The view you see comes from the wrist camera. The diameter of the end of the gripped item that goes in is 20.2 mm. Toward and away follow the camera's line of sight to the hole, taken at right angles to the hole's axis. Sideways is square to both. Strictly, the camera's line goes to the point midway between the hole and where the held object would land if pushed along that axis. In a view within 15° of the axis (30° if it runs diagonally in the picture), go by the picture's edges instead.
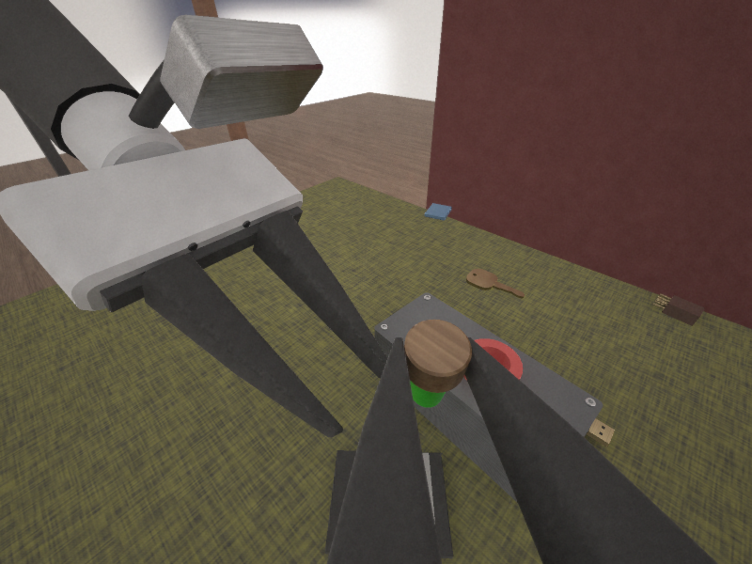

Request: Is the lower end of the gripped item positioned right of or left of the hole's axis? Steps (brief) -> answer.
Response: Tip at (426, 391), hole at (491, 360)
Gap along the axis ≈ 3.2 mm
Pushed straight in, it lands at (425, 395)
Its miss has a component of 55.6 px left
Scale that way ≈ 1.91 px/mm
Offset = 55.6 / 1.91 = 29.1 mm
Answer: Left
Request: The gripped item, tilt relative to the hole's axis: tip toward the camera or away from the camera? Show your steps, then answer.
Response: Tip at (426, 391)
30 mm back along its center line: (433, 362)
If it were straight, that would be at (431, 355)
The difference has a component of 5.9 px toward the camera
At about 1.74 px/mm, that's 5.9 / 1.74 = 3.4 mm
Its tail end leans asin(3.4 / 30) = 7° that way, so its tip points away from the camera
Answer: Away
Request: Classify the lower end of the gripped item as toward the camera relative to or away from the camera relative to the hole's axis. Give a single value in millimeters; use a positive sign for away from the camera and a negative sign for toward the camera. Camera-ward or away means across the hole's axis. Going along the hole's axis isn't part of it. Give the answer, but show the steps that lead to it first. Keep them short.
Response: Tip at (426, 391), hole at (491, 360)
Gap along the axis ≈ 3.2 mm
Pushed straight in, it lands at (425, 395)
Its miss has a component of 52.7 px toward the camera
Scale that way ≈ 1.48 px/mm
Offset = 52.7 / 1.48 = 35.6 mm
Answer: -35.6
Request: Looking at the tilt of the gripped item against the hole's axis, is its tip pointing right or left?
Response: Left
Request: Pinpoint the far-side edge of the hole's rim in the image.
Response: (493, 347)
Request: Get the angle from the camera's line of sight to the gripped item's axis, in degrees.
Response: 26
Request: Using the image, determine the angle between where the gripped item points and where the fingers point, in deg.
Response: 62
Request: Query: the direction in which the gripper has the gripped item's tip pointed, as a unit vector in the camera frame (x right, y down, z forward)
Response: [0.00, 0.69, 0.72]
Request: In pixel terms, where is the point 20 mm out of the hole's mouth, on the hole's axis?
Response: (499, 337)
